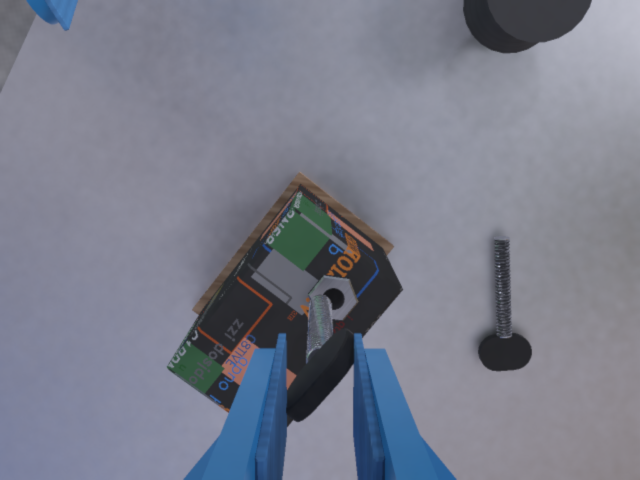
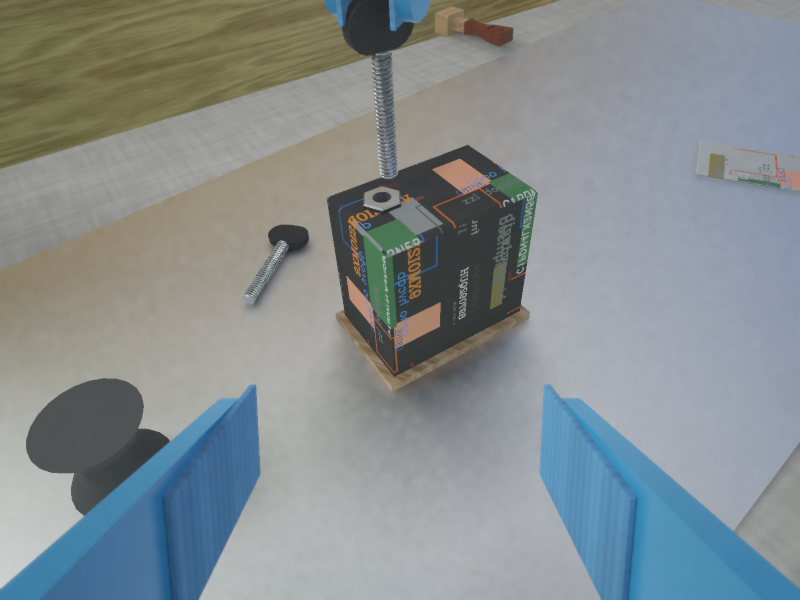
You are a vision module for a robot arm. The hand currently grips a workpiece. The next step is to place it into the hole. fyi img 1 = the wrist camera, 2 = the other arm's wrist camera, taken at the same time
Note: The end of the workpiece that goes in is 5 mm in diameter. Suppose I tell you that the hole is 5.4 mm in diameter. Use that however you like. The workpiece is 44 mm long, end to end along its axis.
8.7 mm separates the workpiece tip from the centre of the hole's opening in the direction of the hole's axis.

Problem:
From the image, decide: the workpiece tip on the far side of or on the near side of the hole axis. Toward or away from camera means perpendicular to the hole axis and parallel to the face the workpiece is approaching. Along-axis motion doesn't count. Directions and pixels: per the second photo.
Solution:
Near side
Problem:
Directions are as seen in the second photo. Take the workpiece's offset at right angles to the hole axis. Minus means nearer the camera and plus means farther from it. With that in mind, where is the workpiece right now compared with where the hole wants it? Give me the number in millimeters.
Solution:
-2.3 mm
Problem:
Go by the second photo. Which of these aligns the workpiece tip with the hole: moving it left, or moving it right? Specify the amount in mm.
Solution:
Left, 2.3 mm
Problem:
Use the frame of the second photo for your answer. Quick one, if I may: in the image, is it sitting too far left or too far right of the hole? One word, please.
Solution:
right
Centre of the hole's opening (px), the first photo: (333, 299)
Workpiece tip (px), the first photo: (320, 304)
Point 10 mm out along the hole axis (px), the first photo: (334, 312)
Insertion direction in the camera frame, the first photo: [0.00, -0.19, 0.98]
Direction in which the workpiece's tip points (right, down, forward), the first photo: [0.00, -0.19, 0.98]
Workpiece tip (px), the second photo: (388, 174)
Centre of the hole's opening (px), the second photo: (381, 197)
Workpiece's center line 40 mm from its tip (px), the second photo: (378, 14)
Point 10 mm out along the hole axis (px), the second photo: (379, 165)
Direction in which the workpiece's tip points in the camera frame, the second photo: [0.04, 0.71, 0.70]
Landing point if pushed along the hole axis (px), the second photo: (390, 201)
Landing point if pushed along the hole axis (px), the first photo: (320, 293)
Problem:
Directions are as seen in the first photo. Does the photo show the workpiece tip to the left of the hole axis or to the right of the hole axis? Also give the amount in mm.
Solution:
Left, 3.0 mm
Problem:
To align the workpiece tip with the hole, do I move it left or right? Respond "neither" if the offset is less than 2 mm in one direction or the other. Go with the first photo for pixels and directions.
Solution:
Right
